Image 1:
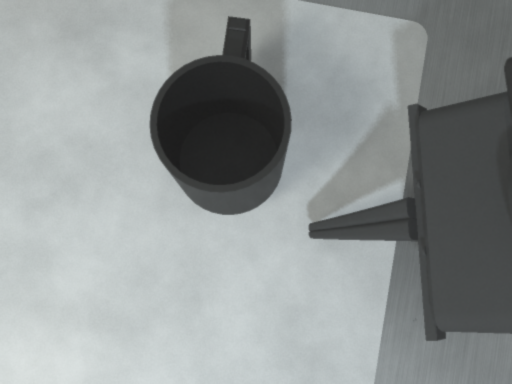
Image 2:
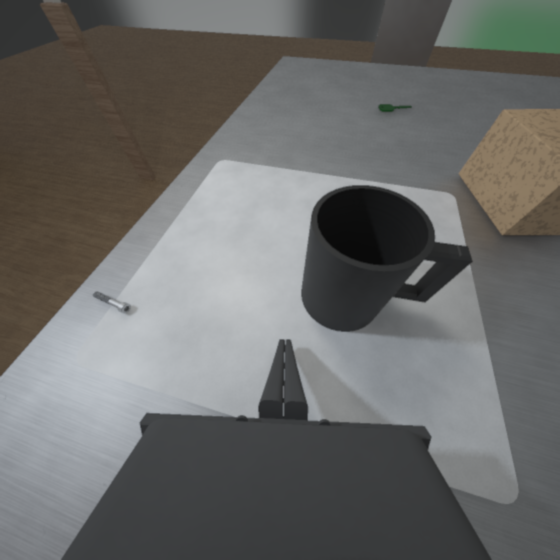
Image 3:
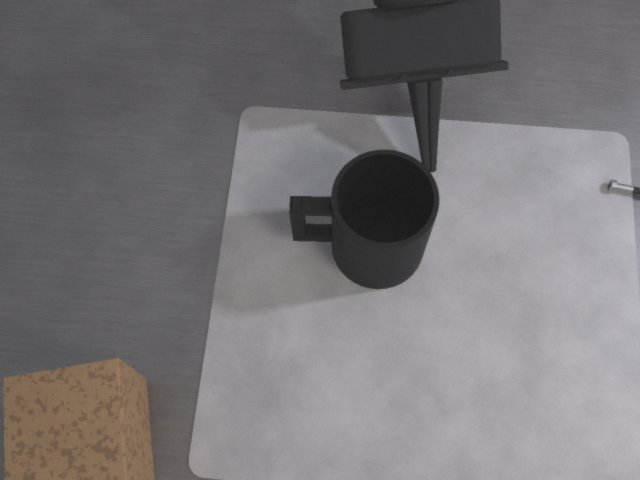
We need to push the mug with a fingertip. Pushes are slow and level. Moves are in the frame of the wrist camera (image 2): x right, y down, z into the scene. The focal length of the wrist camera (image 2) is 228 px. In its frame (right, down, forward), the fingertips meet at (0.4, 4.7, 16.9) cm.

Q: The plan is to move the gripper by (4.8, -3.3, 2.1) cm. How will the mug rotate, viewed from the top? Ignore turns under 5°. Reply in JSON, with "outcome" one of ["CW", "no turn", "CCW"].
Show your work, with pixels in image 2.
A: The push goes from (285, 342) to (342, 296).
In image 2, it goes mostly right.
The center of mass is at (358, 271). Projected to the push's height, it's at (350, 288).
The push's line passes through the center of mass.
Pushing right, through the center of mass, slides it with almost no turn.
Answer: {"outcome": "no turn"}

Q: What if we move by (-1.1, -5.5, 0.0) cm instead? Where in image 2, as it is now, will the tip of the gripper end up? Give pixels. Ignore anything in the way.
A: (270, 268)

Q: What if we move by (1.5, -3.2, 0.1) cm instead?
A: (305, 299)
